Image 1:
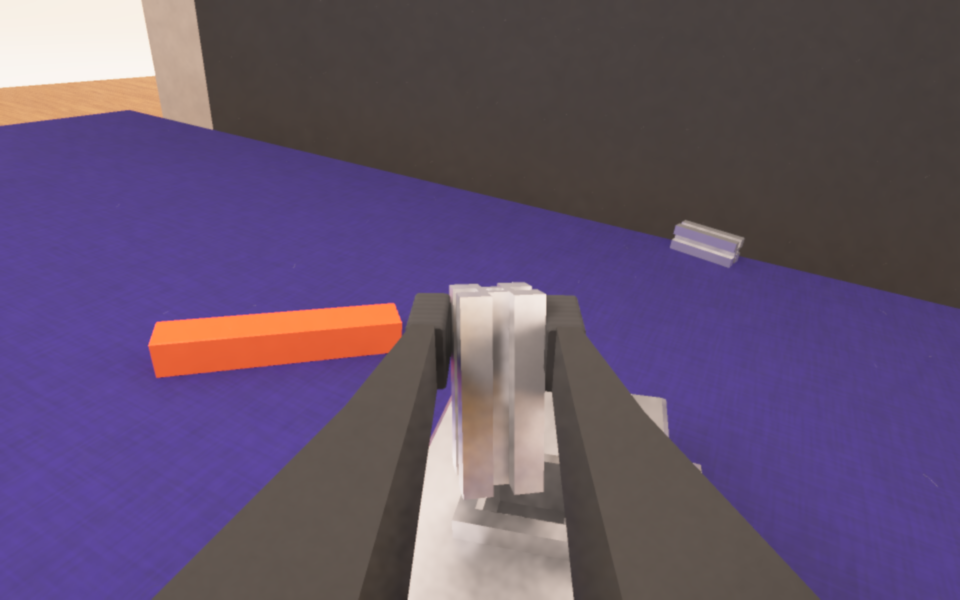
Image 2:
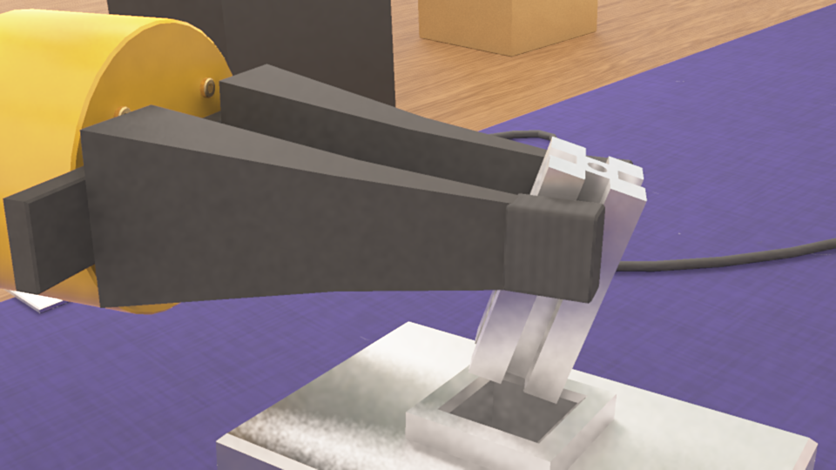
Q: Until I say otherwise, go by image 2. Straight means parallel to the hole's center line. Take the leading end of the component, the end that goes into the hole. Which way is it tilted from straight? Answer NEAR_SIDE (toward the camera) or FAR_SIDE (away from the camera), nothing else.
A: FAR_SIDE

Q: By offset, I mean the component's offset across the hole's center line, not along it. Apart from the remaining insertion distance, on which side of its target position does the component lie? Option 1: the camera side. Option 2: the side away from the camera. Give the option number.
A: 2

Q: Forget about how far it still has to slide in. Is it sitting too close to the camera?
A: No

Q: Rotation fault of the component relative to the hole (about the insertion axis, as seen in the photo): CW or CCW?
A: CCW

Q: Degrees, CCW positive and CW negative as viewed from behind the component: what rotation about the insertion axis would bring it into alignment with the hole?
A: -24°

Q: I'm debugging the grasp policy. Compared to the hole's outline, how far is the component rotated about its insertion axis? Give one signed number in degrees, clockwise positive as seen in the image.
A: -24°

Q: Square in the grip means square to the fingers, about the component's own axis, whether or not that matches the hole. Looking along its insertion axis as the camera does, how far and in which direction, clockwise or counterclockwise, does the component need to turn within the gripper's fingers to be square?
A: It needs to turn 12° clockwise in the fingers.

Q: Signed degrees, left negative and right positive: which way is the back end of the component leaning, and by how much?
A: +17°

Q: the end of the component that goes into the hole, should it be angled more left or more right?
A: right
